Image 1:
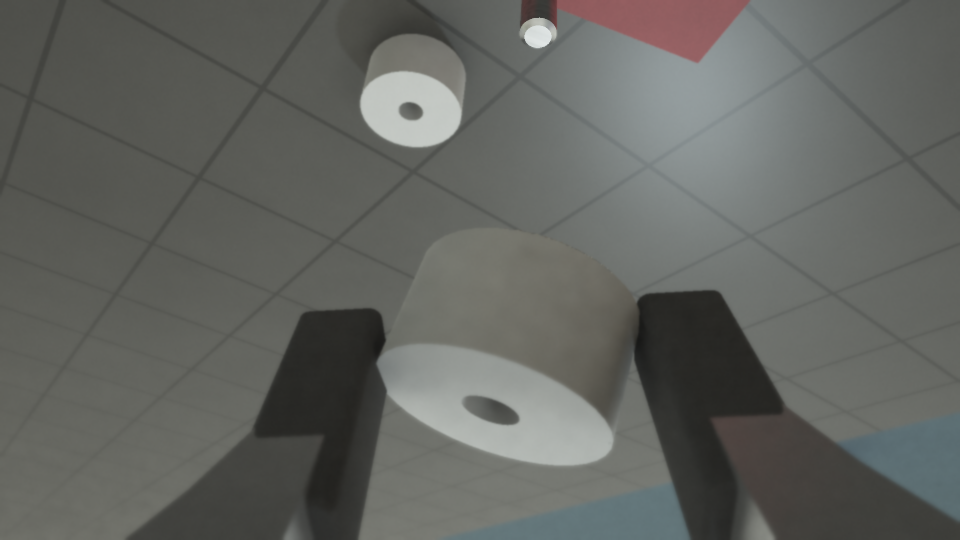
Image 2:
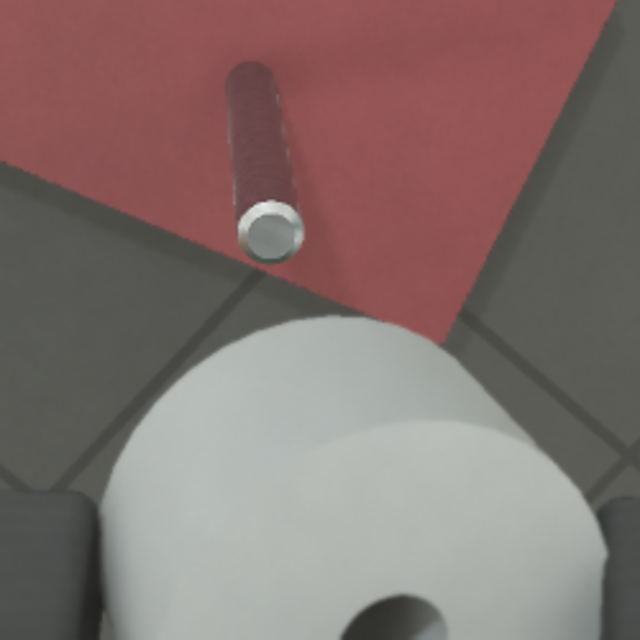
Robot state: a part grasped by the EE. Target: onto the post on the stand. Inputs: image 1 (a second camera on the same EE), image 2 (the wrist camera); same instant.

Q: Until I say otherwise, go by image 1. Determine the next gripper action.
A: Swing the part's rear end 14° right, pivoting on its leading end. Move the part 0.6 mm farther from the camera. Then slide it straight on.
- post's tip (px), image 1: [537, 36]
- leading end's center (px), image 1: [528, 298]
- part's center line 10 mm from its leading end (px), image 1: [504, 367]
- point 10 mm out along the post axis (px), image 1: [536, 77]
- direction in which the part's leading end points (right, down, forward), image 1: [0.31, -0.79, 0.52]
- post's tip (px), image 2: [271, 236]
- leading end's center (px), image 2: [308, 518]
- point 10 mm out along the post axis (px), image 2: [276, 275]
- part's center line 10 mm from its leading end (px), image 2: [358, 598]
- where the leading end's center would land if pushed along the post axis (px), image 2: [270, 242]
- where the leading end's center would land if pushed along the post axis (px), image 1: [538, 33]
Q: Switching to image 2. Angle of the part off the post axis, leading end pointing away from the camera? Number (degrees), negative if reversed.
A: -2
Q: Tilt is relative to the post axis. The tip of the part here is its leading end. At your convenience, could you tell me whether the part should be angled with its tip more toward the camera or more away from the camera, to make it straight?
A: Away
